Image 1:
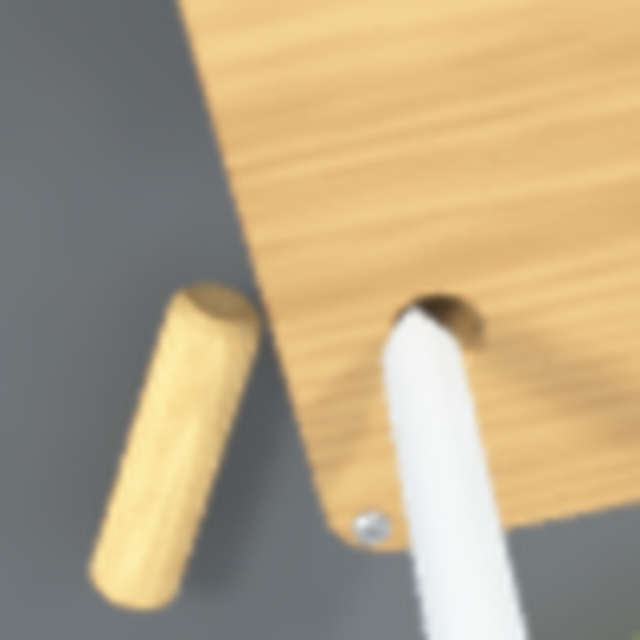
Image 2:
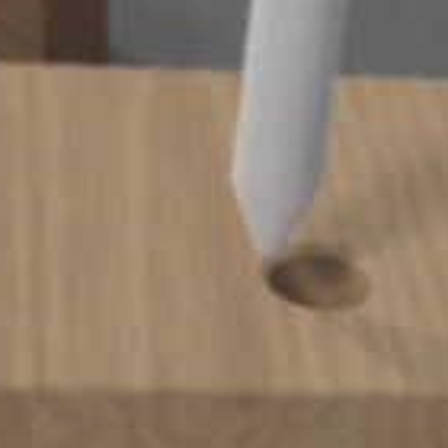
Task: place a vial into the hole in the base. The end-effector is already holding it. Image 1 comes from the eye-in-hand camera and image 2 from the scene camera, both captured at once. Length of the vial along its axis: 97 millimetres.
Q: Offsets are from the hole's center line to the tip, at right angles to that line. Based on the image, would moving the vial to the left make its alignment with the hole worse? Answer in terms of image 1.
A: Yes
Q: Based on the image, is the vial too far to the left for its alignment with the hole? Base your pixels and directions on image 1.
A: Yes
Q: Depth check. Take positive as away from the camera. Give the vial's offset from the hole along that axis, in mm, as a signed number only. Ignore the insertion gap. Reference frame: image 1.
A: -6
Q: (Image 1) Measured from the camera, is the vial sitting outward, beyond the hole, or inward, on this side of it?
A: Inward
